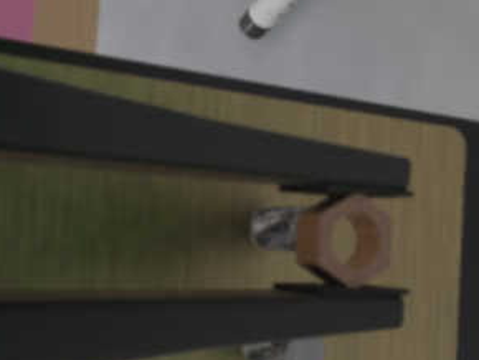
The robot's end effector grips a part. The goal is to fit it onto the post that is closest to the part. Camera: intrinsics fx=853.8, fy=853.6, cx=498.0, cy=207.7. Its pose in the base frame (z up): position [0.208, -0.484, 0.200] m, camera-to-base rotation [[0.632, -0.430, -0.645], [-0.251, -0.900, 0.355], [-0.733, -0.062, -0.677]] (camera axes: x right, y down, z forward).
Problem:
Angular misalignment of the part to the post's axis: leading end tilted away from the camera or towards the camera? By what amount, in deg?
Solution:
0 deg
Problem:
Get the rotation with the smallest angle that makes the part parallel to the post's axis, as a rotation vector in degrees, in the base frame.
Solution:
[0, 0, 0]
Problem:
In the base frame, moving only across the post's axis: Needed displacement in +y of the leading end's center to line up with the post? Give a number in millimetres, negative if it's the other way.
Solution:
1.4
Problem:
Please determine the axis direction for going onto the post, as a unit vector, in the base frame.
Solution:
[-0.90, 0.43, 0.00]
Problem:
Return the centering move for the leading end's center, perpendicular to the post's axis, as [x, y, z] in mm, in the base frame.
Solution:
[0.7, 1.4, -2.7]
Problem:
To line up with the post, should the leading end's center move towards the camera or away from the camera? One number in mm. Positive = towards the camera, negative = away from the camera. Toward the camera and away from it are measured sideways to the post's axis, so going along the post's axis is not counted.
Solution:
-2.7
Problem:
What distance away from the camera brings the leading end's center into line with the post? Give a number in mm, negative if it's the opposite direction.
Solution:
2.7
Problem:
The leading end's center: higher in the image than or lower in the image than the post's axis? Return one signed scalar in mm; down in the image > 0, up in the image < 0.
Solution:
1.5
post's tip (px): [311, 229]
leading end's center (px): [332, 239]
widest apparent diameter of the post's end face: 45 px
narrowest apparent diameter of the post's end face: 40 px
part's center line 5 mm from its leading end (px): [349, 240]
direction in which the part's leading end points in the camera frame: [-0.68, 0.01, 0.74]
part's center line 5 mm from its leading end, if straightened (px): [350, 240]
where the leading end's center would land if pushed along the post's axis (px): [297, 238]
